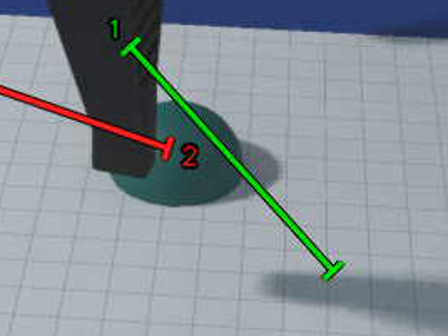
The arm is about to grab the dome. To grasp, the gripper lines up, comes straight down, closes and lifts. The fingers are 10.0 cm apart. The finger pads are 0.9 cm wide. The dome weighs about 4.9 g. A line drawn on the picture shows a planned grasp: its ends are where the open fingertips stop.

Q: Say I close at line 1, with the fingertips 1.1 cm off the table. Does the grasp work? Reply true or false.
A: false
